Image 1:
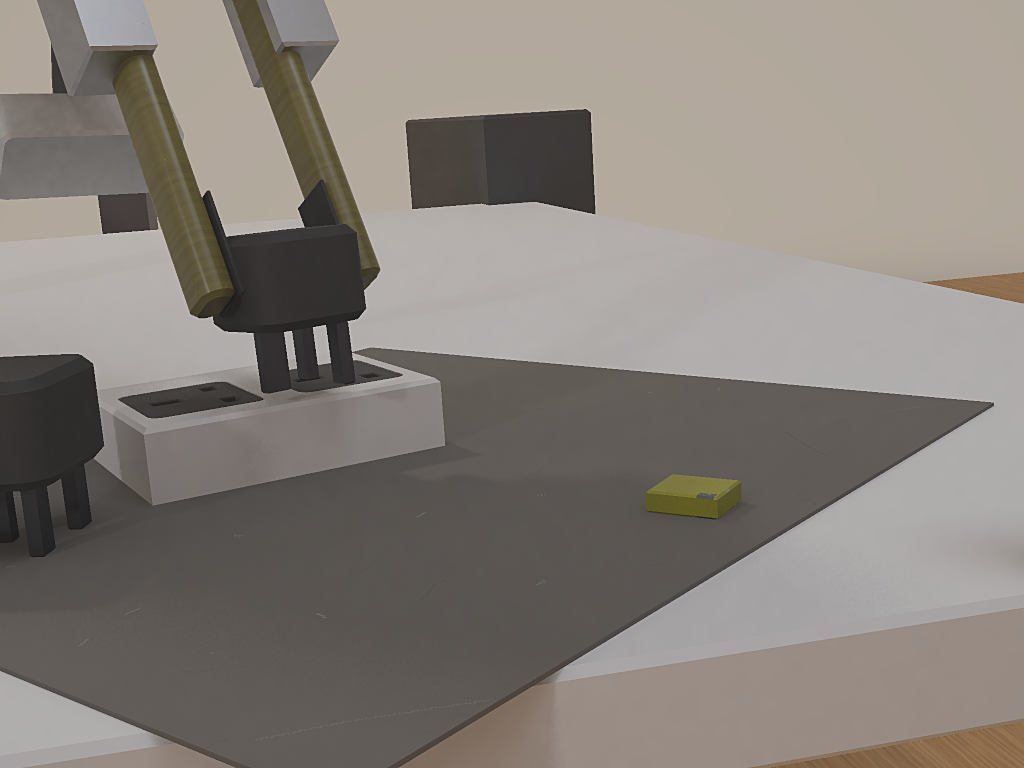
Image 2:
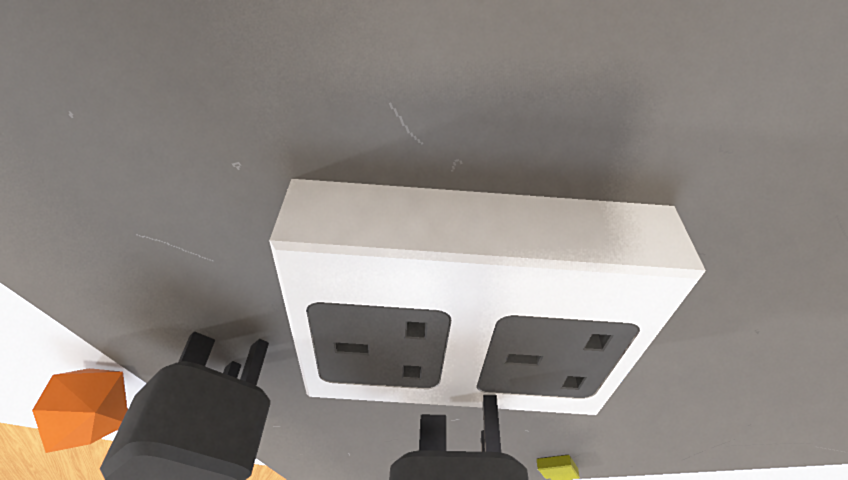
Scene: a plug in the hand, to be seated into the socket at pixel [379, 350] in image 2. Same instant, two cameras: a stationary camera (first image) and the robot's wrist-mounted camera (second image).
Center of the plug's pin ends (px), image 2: [457, 417]
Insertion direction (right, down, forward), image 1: [0.06, 0.97, 0.21]
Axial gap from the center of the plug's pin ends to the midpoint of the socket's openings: 4.2 mm
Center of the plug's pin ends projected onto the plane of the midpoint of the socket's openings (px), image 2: [457, 404]
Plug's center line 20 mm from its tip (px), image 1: [290, 320]
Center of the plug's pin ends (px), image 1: [299, 386]
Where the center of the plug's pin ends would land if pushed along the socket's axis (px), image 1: [300, 400]
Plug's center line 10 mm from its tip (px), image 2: [457, 448]
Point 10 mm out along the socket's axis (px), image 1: [186, 367]

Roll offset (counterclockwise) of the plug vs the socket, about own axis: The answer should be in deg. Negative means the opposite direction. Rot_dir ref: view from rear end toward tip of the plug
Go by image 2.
6.9

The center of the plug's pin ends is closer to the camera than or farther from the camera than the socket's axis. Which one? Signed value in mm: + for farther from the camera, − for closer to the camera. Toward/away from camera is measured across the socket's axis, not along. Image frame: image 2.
30.5

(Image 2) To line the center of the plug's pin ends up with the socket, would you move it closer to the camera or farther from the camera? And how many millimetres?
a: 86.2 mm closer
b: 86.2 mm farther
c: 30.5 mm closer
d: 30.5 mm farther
c
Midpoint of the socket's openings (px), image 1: [190, 398]

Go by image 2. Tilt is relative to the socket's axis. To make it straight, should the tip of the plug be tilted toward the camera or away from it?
The tip should be tilted 4.0° toward the camera.

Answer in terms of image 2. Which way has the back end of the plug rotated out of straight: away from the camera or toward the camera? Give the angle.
Toward the camera, 4.0°
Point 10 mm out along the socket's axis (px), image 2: [375, 384]

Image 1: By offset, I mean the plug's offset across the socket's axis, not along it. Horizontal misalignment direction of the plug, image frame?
right

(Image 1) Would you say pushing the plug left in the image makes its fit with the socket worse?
No
